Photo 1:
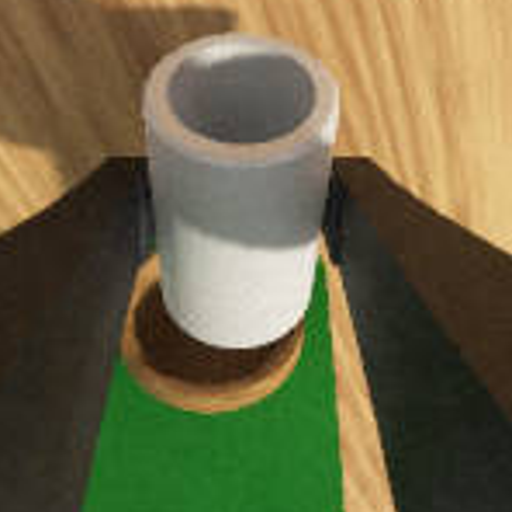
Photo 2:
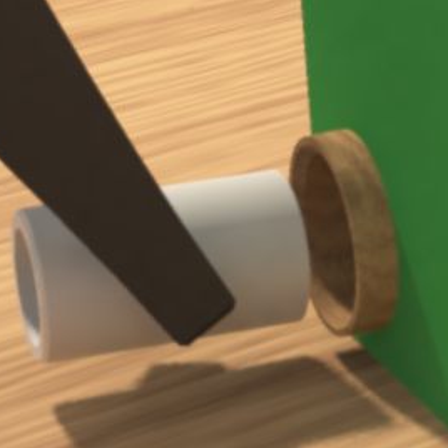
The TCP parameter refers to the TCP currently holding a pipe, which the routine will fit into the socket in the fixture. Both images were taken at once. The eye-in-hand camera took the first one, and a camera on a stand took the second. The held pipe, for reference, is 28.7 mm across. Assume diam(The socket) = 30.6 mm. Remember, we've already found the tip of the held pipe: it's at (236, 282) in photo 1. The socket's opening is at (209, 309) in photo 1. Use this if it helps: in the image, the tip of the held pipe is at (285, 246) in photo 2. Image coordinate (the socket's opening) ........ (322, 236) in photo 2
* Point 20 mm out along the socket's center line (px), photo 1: (206, 246)
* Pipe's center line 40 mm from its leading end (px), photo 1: (240, 134)
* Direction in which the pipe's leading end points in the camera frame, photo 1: [-0.02, 0.72, 0.69]
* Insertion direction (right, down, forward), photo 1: [-0.01, 0.74, 0.68]
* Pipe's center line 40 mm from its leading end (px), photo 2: (75, 279)
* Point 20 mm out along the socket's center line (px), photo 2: (218, 255)
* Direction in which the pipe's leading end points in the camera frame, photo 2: [0.97, -0.15, 0.20]
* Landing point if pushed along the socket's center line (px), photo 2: (313, 240)
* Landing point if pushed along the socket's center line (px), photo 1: (236, 299)
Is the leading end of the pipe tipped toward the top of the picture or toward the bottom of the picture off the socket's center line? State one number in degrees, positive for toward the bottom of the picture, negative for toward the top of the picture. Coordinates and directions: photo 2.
+1
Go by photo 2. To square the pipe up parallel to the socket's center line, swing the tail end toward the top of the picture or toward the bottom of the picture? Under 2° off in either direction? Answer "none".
none
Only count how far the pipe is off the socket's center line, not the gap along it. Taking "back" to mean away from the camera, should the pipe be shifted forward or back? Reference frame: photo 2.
forward
